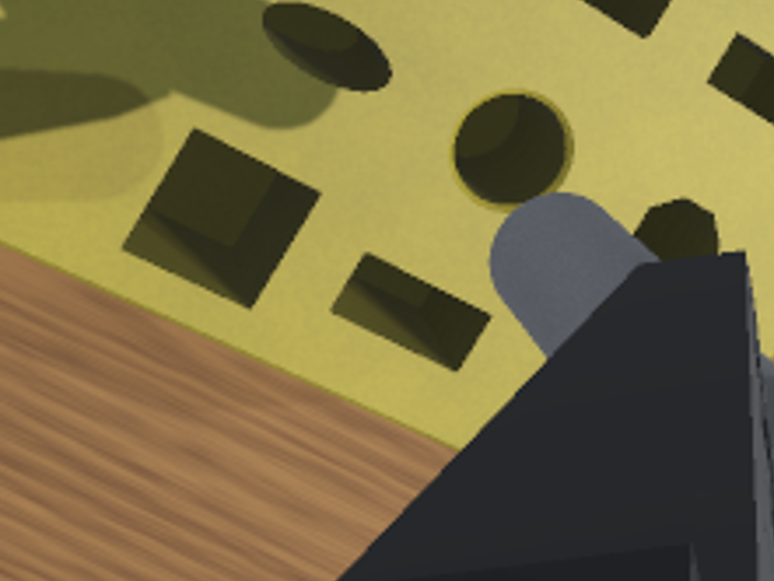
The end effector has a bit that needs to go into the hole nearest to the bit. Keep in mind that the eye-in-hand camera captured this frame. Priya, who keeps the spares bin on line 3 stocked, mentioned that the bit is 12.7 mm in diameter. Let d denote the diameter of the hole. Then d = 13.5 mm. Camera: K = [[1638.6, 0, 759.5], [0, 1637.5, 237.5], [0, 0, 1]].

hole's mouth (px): (512, 151)
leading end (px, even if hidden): (552, 253)
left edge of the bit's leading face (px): (499, 260)
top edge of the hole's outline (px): (509, 95)
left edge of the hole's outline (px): (455, 157)
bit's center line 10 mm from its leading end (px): (583, 287)
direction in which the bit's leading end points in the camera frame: [-0.39, -0.29, 0.87]
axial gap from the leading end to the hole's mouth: 40.4 mm
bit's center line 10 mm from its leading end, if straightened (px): (582, 288)
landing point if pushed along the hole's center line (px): (459, 146)

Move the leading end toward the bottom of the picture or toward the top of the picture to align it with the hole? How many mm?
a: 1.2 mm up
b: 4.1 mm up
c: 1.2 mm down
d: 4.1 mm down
c
